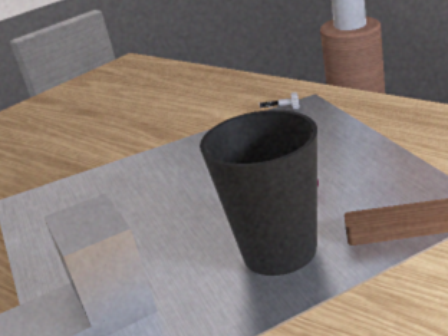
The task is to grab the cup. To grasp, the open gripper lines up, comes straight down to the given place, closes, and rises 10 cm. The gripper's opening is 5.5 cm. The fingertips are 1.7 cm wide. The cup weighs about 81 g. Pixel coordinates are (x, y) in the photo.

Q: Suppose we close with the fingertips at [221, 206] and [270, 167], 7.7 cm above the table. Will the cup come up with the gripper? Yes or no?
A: Yes
